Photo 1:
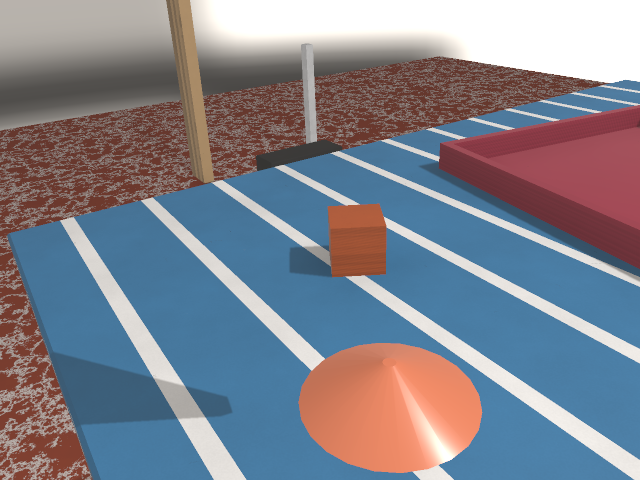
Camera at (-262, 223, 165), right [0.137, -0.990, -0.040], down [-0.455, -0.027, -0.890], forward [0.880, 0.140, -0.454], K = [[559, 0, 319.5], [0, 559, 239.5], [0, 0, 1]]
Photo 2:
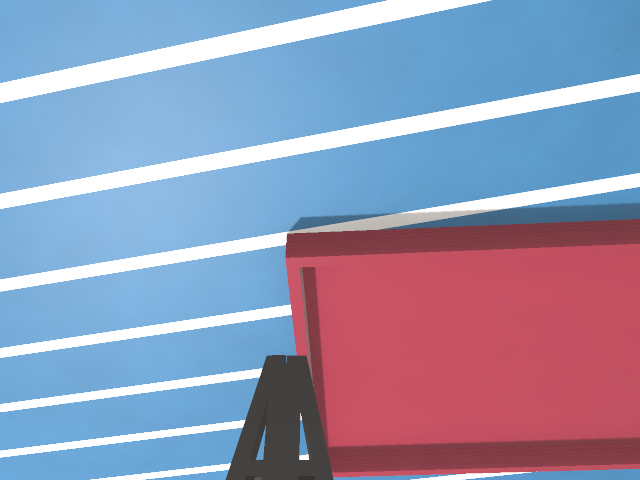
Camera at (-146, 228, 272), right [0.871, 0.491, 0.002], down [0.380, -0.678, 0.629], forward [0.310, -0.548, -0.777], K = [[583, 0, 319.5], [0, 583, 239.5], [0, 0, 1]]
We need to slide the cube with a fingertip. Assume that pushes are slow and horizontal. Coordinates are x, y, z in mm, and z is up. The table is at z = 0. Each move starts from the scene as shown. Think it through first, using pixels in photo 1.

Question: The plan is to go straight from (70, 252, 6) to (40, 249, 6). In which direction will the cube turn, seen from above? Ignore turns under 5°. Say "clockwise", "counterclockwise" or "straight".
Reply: Center of mass: (356, 239)
Path: (354, 224) to (356, 245)
The line of the push goes through the center of mass.
That leaves almost no lever to turn it.
Answer: straight

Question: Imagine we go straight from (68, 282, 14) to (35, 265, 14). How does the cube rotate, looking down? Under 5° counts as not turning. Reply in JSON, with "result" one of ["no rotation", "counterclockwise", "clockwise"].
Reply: Center of mass: (356, 239)
Path: (309, 214) to (328, 237)
Looking along the push, its line passes 12 mm right of the center of mass.
Pushing on the right turns it counterclockwise.
Answer: {"result": "counterclockwise"}
